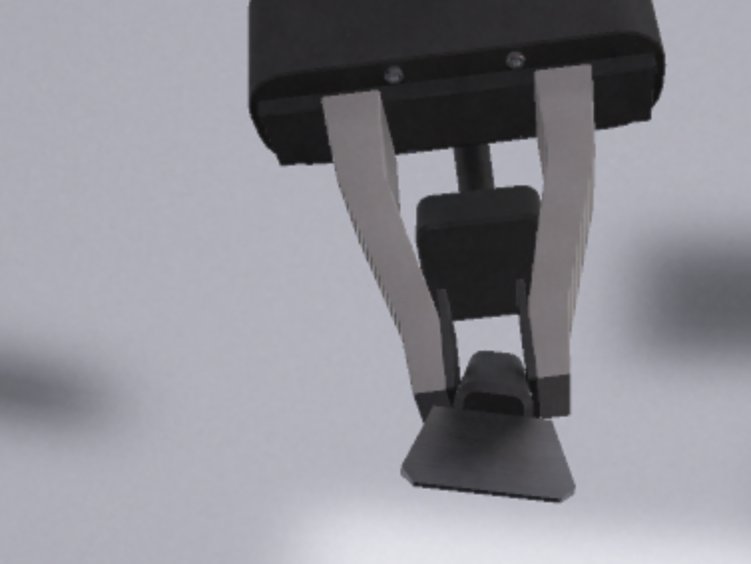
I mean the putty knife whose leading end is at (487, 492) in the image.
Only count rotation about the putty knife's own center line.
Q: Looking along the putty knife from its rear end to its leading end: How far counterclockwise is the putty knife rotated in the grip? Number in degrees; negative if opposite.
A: 14
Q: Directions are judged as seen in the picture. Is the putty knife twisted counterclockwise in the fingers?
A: no
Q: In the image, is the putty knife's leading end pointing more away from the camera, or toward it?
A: toward
